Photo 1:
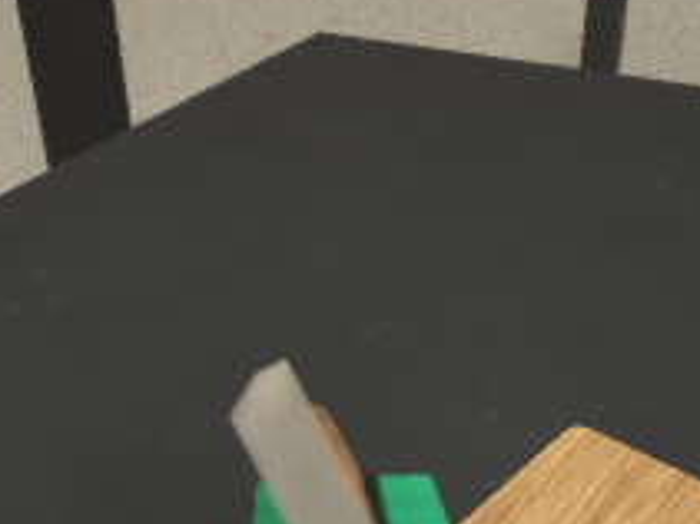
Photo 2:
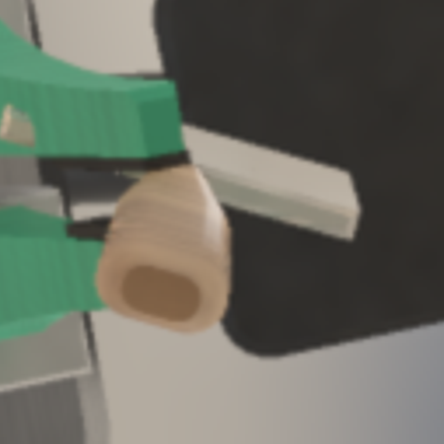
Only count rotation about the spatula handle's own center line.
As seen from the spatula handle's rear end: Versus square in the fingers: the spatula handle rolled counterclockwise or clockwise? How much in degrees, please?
Counterclockwise, 26°
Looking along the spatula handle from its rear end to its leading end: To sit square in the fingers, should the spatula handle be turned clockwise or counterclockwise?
Clockwise
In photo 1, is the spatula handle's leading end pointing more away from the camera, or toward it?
Away
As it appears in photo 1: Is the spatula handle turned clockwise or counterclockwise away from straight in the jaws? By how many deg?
Counterclockwise, 26°
